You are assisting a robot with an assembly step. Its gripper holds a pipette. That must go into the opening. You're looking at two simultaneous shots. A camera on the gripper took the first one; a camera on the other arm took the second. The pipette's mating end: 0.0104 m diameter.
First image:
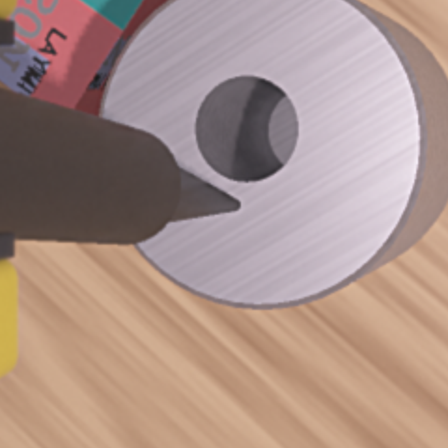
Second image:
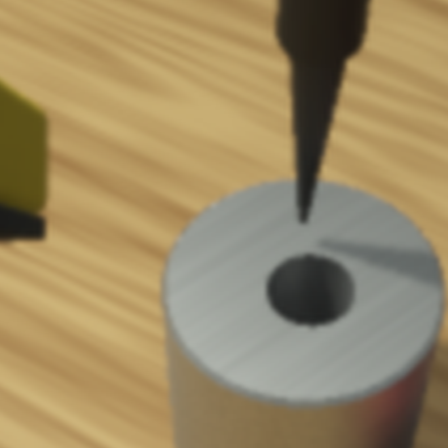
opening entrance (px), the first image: (246, 129)
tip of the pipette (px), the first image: (234, 204)
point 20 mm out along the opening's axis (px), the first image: (211, 128)
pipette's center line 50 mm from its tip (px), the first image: (127, 186)
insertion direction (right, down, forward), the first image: [0.32, -0.01, 0.95]
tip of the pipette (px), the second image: (303, 219)
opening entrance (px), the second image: (310, 289)
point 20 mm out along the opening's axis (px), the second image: (316, 222)
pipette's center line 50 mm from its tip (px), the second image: (320, 35)
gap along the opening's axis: 6.7 mm
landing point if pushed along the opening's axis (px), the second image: (301, 241)
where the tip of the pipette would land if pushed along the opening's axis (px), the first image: (245, 203)
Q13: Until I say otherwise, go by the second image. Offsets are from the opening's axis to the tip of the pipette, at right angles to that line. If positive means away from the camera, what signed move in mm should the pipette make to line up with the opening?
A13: -11.7 mm
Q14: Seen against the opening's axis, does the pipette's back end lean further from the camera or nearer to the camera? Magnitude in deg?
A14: nearer, 5°
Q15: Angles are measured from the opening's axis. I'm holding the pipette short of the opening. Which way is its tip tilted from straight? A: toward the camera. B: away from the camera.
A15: B
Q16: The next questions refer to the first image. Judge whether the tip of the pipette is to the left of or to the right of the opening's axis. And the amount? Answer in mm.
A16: left, 0.1 mm
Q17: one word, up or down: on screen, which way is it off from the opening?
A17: down
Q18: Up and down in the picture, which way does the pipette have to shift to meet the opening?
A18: Up
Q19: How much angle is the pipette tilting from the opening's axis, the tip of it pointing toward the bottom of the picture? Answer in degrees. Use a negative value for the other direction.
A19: 5
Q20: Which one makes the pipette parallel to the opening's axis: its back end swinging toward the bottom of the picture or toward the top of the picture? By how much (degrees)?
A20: down, 5°
